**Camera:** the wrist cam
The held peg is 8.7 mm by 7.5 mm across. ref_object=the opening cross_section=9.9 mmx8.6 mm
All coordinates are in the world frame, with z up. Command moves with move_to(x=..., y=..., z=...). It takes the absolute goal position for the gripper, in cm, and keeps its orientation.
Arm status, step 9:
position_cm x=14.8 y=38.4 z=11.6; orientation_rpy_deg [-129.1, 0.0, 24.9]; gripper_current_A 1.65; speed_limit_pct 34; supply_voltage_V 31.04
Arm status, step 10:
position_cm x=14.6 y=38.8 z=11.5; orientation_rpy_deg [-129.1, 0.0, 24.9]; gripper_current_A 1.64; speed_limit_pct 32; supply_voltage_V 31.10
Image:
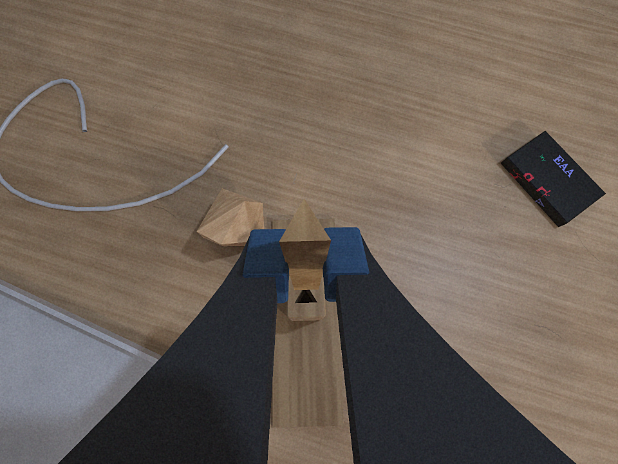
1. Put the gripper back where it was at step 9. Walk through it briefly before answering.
Now at x=14.6 y=38.8 z=11.5
Move by x=0.2 y=-0.4 z=0.1
x: 14.6 + 0.2 = 14.8
y: 38.8 - 0.4 = 38.4
z: 11.5 + 0.1 = 11.6
=> move_to(x=14.8, y=38.4, z=11.6)
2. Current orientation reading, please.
[-129.1, 0.0, 24.9]
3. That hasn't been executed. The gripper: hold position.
move_to(x=14.6, y=38.8, z=11.5)
